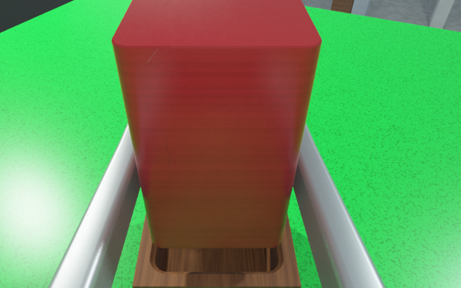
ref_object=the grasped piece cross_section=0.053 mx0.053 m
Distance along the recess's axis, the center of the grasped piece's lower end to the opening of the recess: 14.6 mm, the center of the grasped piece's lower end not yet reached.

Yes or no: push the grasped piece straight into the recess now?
Yes. It's lined up and straight, so slide it straight in.
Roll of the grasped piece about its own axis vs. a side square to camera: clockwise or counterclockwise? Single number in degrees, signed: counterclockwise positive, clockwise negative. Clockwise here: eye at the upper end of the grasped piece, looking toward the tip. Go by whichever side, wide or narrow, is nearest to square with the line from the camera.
0
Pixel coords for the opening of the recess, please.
(216, 216)
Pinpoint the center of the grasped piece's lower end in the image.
(216, 196)
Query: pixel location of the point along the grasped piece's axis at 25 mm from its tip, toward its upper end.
(216, 156)
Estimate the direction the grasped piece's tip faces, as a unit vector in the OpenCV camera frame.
[0.00, 0.77, 0.64]
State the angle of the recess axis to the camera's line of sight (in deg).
37
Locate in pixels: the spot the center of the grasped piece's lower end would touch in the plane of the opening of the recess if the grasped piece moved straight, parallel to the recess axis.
(216, 216)
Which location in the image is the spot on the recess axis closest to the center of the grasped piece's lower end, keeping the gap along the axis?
(216, 196)
